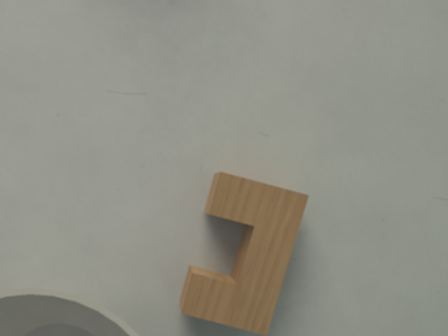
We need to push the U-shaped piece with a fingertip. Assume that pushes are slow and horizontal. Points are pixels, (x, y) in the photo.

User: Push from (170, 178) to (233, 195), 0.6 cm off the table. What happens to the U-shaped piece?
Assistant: It slides, and turns clockwise by about 25° (seen from above).
